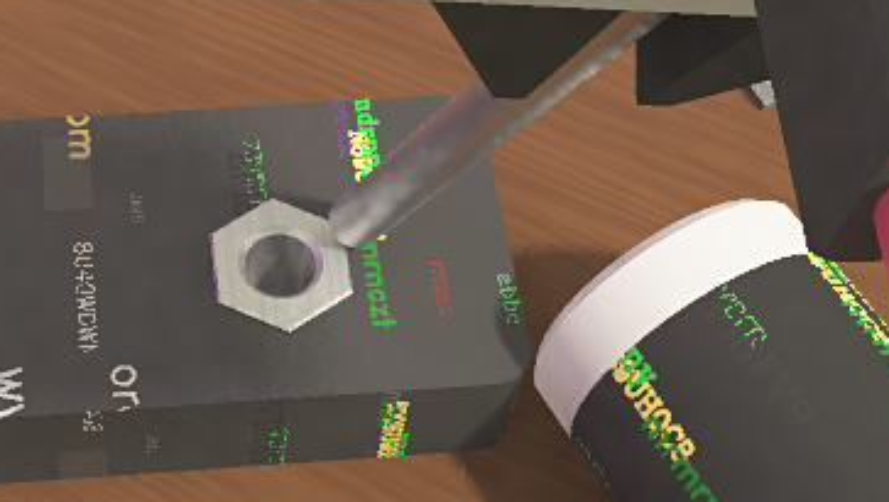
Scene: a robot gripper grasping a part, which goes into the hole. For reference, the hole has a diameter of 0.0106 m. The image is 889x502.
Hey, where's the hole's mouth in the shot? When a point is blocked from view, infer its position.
(280, 261)

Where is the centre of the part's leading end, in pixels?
(355, 220)

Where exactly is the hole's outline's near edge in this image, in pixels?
(276, 292)

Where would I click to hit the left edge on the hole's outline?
(244, 256)

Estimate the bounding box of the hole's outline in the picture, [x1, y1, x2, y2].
[244, 230, 316, 293]

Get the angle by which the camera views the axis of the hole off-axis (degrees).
31°

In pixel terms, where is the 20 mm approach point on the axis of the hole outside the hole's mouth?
(288, 185)

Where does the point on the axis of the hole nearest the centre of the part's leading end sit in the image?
(281, 249)

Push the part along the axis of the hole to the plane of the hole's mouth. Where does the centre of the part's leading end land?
(353, 233)

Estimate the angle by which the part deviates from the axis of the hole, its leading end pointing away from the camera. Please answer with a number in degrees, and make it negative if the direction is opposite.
16

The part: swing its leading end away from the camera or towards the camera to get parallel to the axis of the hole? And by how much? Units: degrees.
towards, 16°

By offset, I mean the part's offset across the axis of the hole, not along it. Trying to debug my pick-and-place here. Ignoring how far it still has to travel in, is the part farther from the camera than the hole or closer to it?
Farther

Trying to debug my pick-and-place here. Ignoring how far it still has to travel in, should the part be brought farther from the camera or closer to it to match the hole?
Closer

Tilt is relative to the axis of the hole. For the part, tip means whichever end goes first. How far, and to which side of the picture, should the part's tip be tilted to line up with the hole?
14° to the right

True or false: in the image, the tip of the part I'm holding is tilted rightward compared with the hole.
False
